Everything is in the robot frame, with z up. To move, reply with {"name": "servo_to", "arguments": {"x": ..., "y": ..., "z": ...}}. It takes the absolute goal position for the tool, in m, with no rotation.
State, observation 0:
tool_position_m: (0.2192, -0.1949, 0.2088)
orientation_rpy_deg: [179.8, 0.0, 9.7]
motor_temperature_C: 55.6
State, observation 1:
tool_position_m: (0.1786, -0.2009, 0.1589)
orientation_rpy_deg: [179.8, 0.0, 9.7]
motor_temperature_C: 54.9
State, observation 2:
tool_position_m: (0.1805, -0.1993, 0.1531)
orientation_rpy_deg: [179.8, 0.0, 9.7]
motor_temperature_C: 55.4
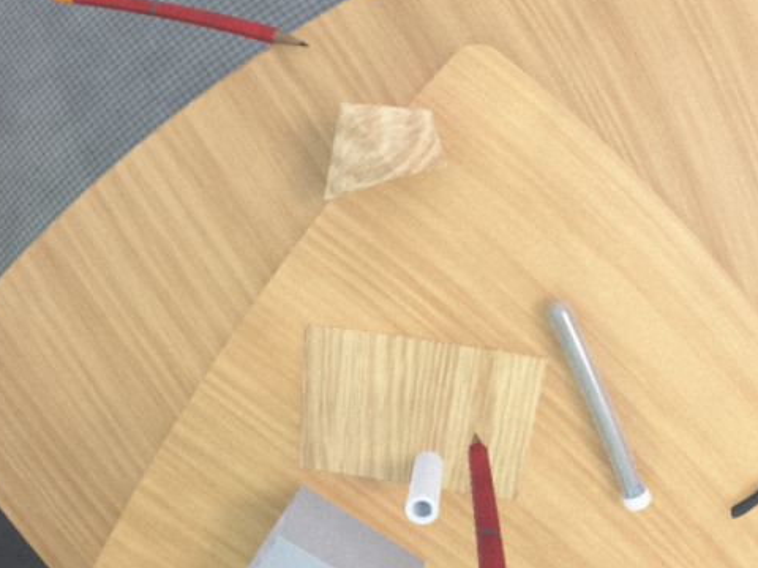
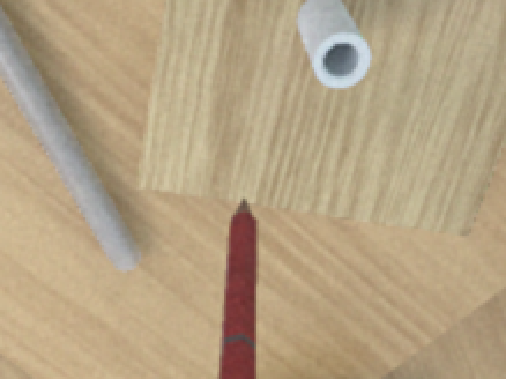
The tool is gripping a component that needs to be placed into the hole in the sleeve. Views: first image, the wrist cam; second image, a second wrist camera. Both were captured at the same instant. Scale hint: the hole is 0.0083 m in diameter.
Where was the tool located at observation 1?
(0.1786, -0.2009, 0.1589)
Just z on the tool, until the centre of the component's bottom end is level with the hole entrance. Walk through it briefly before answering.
Now at (0.1805, -0.1993, 0.1531)
Move by (0.0000, 0.0000, -0.0019)
x: 0.1805 + 0.0000 = 0.1805
y: -0.1993 + 0.0000 = -0.1993
z: 0.1531 - 0.0019 = 0.1512
Answer: {"name": "servo_to", "arguments": {"x": 0.1805, "y": -0.1993, "z": 0.1512}}
